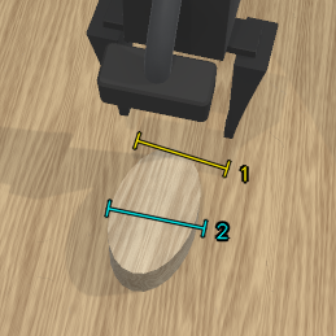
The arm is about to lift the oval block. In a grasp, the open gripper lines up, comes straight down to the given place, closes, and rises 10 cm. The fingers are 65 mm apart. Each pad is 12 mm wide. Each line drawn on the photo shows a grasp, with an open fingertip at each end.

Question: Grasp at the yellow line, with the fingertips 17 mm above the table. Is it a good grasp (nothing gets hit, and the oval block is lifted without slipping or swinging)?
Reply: No
